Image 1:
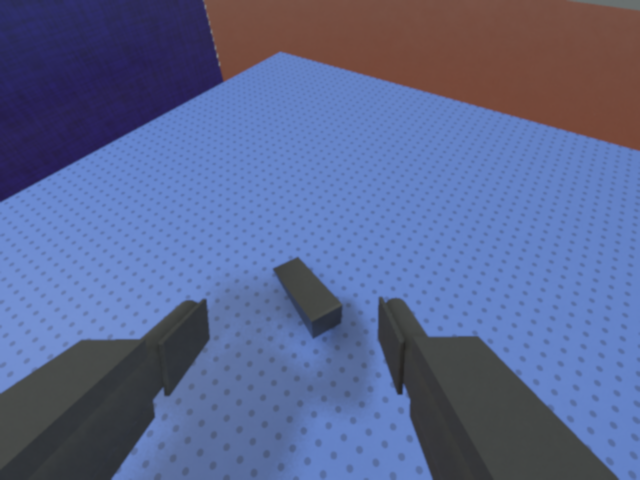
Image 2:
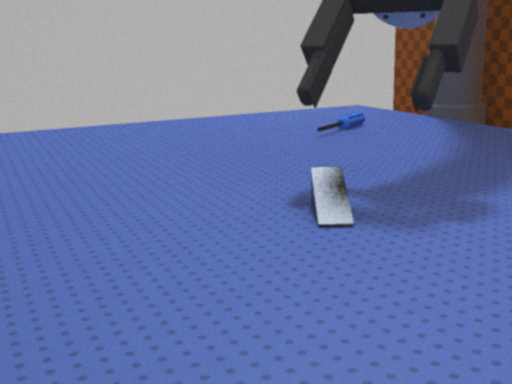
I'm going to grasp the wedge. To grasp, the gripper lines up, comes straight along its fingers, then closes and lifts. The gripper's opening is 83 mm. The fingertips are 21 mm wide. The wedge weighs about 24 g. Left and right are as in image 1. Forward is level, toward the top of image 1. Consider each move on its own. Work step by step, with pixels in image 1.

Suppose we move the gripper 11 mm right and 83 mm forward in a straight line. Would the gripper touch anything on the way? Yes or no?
Path of the gripper's tip: (293, 318) to (317, 199)
Height above the table: 78 mm to 78 mm
Nothing is in the way.
Answer: No

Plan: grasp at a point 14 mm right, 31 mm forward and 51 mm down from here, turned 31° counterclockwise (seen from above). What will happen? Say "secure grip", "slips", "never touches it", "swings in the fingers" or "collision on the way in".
Open fingertips: (267, 340) and (372, 281)
Their height above the table: 27 mm
Way in: clear.
The fingers overlap it by 5 mm from their tips.
Width at the pads: 23 mm
Once gripped, the pads press on it head-on.
Weight: about 24 g
Center of mass: (310, 298)
The pads can hold that.
Answer: secure grip

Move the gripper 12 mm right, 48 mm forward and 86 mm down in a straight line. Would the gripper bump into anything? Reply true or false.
Path of the gripper's tip: (293, 318) to (319, 309)
Height above the table: 78 mm to -8 mm
After 82 mm, a finger hits the table at (373, 322).
Answer: true

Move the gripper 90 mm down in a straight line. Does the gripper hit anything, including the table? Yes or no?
Path of the gripper's tip: (293, 318) to (303, 374)
Height above the table: 78 mm to -12 mm
After 71 mm, a finger hits the table at (365, 378).
Answer: Yes

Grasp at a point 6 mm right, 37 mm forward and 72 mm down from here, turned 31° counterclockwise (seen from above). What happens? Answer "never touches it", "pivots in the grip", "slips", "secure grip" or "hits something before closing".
Open fingertips: (260, 343) and (358, 289)
Their height above the table: 6 mm
Way in: a finger hits the table at (364, 301).
Answer: hits something before closing

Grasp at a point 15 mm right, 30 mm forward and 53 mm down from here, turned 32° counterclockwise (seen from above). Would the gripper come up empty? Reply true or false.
Open fingertips: (268, 343) and (372, 283)
Their height above the table: 26 mm
Way in: clear.
The fingers overlap it by 5 mm from their tips.
Width at the pads: 23 mm
Once gripped, the pads press on it head-on.
Weight: about 24 g
Center of mass: (310, 298)
The pads can hold that.
Answer: false
